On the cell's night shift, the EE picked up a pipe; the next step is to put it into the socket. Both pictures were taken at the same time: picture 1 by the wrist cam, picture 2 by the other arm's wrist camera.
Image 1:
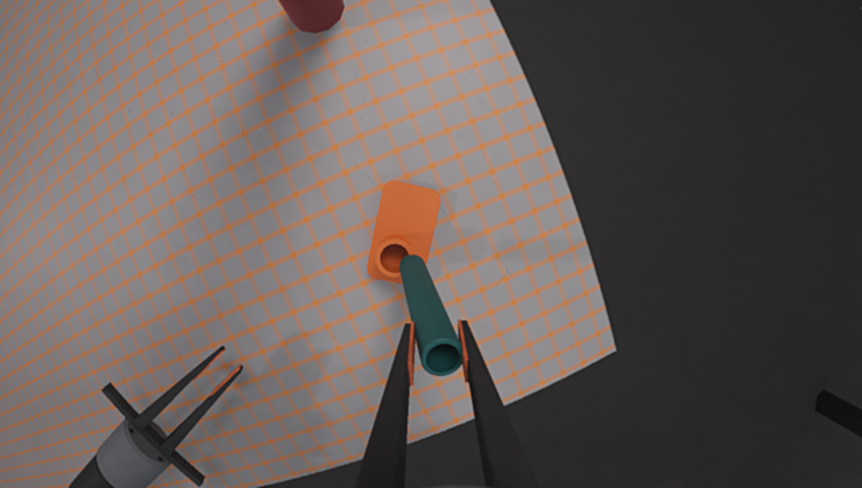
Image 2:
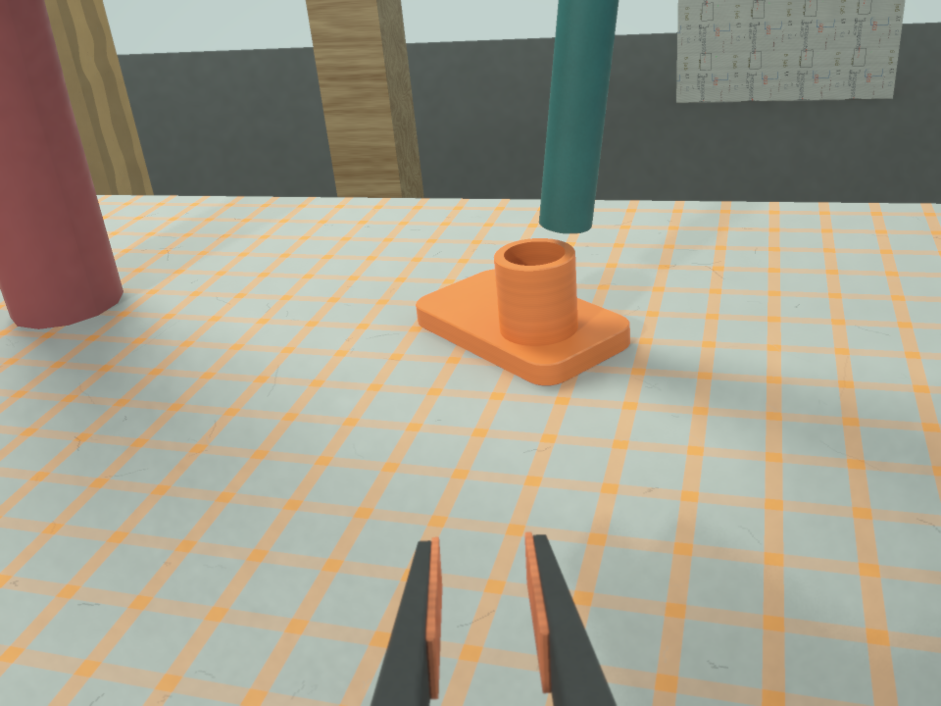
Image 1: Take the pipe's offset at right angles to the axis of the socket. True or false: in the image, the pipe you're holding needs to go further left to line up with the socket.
True

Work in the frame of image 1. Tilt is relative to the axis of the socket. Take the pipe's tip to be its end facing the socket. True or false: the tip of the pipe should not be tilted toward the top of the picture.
True

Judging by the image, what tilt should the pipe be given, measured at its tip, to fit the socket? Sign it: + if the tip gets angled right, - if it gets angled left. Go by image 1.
3°

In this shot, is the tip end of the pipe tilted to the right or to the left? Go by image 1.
It's tilted to the left.

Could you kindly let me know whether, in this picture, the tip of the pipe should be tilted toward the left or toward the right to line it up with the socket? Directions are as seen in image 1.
The tip should be tilted toward the right.

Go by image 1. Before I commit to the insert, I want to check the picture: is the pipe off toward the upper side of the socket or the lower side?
It's off toward the lower side in the picture.

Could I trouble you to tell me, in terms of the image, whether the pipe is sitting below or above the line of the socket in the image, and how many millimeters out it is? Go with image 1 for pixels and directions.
Below, 5.0 mm

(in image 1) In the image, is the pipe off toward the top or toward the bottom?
Bottom
